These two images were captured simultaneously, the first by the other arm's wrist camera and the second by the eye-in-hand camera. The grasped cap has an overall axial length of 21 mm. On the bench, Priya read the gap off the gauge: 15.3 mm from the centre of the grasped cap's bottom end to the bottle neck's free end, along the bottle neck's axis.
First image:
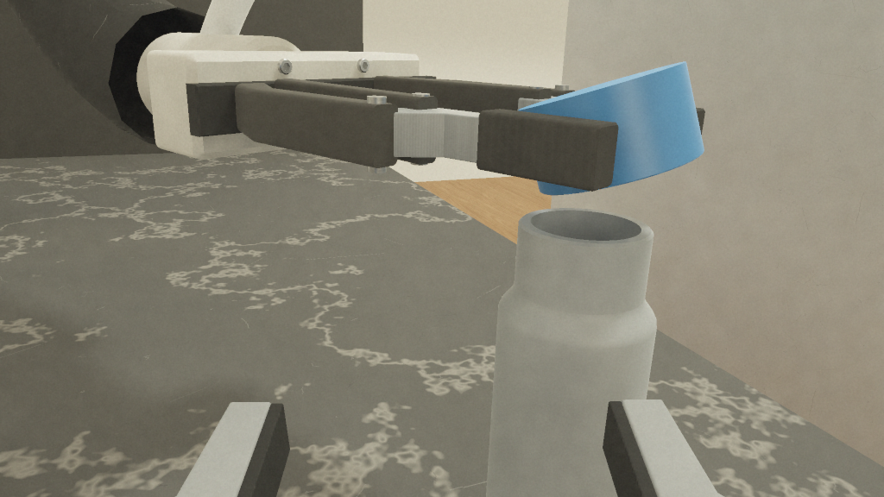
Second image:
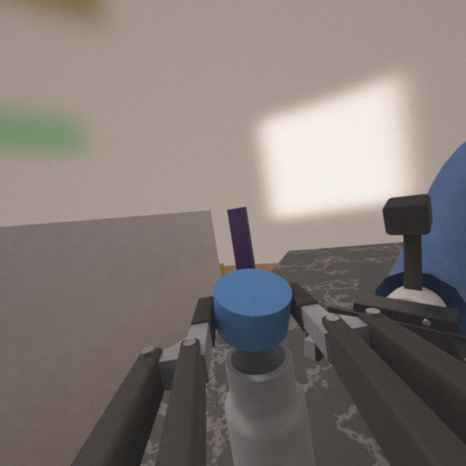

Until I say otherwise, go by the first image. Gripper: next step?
Tilt the grasped cap's rear end 19° right, pivoting on its bottom. Shift the grasped cap 0.0068 m left and 0.0034 m farther from the camera. Then guide it straight on.
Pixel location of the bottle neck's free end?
(585, 224)
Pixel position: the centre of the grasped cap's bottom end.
(618, 171)
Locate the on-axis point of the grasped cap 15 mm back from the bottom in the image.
(604, 111)
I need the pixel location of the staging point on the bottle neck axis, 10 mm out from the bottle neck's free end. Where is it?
(589, 186)
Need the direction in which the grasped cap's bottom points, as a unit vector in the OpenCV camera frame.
[0.28, 0.94, 0.20]
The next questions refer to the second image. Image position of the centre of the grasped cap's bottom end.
(251, 320)
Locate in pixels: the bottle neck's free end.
(257, 355)
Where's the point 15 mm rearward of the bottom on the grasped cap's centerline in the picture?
(252, 298)
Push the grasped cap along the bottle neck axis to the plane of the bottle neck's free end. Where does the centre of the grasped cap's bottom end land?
(255, 347)
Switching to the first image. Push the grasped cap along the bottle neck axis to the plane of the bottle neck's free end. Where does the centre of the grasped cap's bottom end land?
(611, 230)
